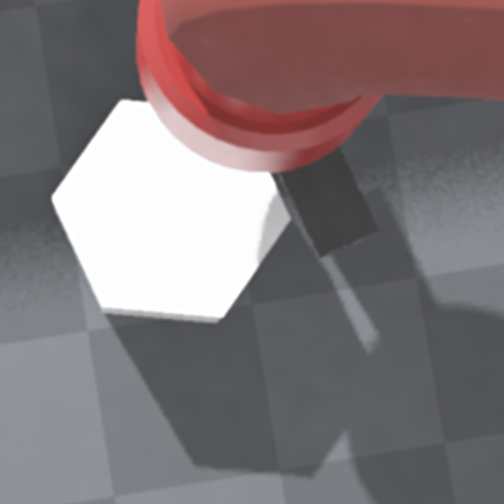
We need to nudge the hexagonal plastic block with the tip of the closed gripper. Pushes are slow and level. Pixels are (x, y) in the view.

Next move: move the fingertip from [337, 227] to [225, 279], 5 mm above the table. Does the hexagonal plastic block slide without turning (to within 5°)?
No
